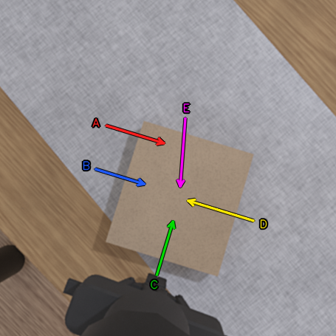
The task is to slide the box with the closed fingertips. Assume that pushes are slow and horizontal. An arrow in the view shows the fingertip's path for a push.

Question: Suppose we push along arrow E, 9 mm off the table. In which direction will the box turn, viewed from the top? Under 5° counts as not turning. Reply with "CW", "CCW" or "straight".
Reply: straight
